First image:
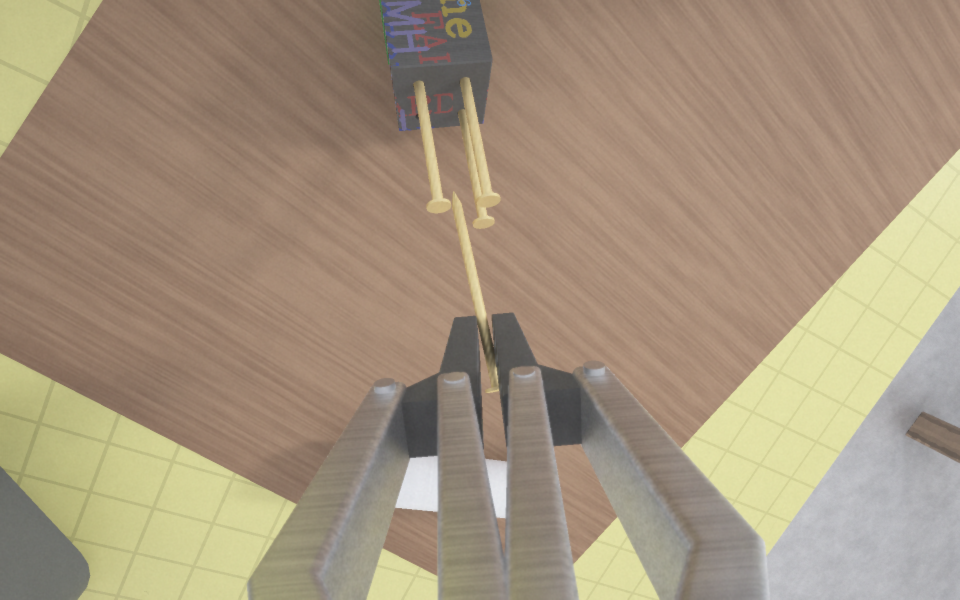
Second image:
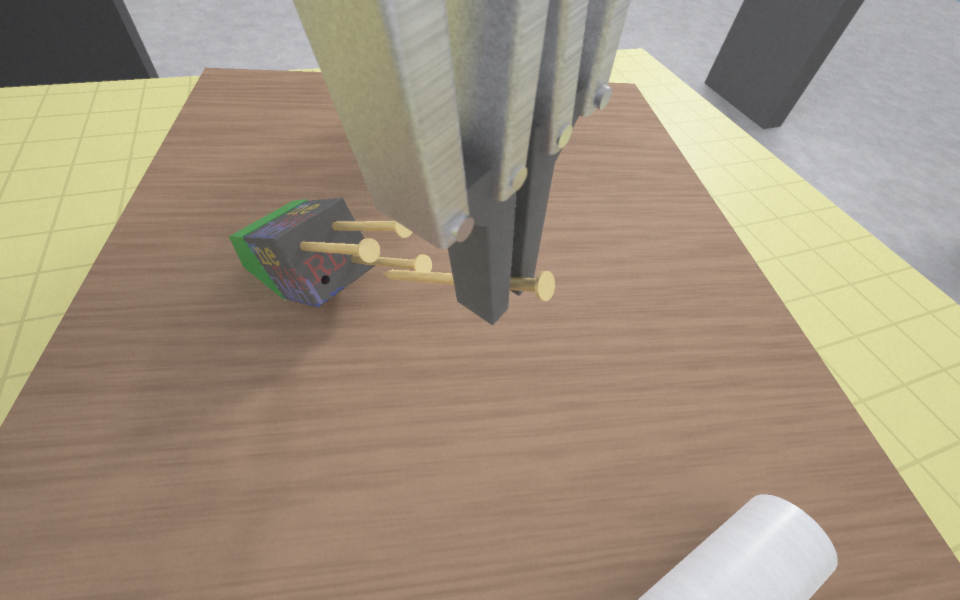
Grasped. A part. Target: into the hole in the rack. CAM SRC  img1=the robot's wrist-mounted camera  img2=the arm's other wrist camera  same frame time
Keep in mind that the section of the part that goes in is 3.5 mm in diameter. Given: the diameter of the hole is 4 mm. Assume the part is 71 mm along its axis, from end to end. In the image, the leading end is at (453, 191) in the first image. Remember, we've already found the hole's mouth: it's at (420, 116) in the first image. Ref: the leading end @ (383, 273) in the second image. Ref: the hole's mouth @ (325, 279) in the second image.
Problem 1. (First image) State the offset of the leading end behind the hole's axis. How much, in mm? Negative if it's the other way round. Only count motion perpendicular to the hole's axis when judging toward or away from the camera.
-0.3
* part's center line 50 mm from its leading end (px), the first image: (483, 325)
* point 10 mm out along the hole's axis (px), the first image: (424, 139)
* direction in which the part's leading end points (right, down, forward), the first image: [-0.21, -0.94, 0.26]
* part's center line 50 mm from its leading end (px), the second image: (484, 281)
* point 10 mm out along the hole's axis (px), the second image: (337, 281)
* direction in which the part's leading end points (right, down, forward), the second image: [-0.74, -0.08, 0.67]
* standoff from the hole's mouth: 33.5 mm
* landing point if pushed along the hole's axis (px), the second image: (338, 268)
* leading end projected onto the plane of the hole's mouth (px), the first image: (439, 112)
